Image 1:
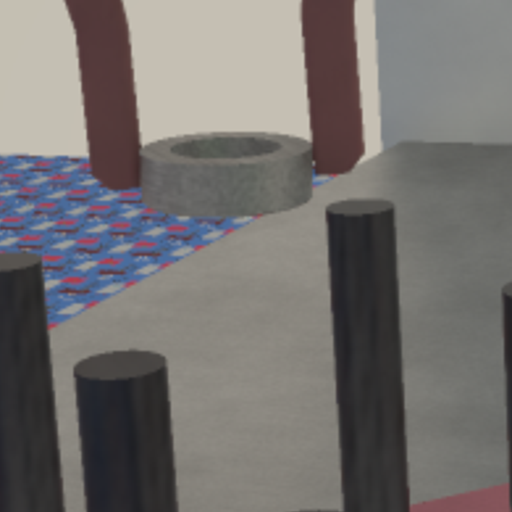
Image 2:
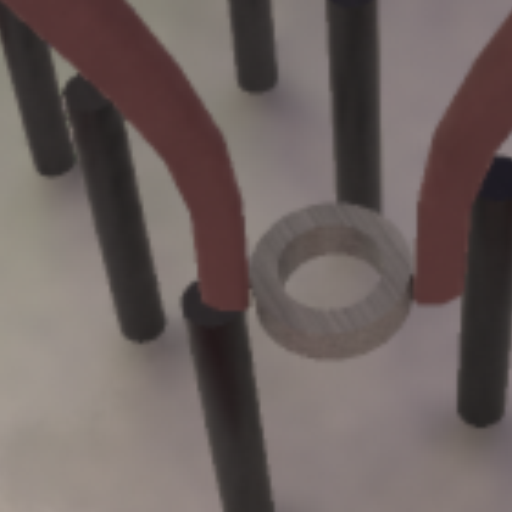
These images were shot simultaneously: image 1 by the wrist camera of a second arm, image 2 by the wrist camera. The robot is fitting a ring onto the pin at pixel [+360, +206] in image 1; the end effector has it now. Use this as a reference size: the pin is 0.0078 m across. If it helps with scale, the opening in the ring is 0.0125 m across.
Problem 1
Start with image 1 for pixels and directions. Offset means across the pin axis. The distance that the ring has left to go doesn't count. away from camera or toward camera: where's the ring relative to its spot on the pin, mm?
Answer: away from camera, 2.0 mm
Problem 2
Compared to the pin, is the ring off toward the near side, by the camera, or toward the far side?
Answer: Toward the far side, 2.0 mm.
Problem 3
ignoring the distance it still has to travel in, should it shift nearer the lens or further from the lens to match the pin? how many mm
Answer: nearer the lens, 2.0 mm
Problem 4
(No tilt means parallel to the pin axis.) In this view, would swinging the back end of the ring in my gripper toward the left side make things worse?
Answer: No
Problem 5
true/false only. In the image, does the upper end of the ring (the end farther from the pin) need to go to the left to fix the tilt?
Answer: true
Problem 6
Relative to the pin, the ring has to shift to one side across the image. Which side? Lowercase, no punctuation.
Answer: right
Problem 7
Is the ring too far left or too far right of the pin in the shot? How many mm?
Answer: Left, 14.8 mm
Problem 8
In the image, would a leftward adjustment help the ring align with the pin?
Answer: No
